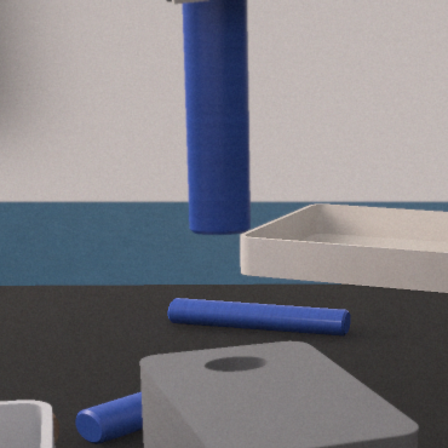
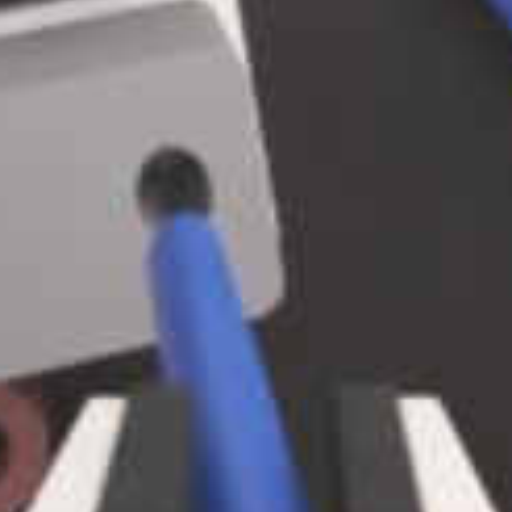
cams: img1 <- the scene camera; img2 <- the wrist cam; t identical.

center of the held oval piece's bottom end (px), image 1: (220, 231)
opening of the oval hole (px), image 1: (236, 363)
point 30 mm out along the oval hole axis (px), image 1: (234, 247)
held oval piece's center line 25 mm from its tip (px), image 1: (217, 126)
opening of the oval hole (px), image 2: (174, 194)
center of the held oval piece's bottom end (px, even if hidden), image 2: (185, 264)
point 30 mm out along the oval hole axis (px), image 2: (194, 274)
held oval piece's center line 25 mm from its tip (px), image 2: (206, 353)
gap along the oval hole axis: 34 mm
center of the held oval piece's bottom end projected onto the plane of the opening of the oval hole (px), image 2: (164, 174)
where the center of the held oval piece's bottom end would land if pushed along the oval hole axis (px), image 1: (223, 366)
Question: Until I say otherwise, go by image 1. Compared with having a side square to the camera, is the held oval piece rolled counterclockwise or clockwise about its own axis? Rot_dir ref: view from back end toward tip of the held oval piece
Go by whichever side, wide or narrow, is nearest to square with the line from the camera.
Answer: counterclockwise
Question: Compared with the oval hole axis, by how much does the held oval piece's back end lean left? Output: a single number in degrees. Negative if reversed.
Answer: 0
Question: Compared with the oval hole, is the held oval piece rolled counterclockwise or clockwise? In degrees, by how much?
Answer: 11 deg clockwise
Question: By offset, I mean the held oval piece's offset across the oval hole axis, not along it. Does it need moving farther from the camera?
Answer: Yes.
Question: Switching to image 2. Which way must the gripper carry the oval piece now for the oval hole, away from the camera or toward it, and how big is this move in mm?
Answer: Away from the camera, 4 mm.
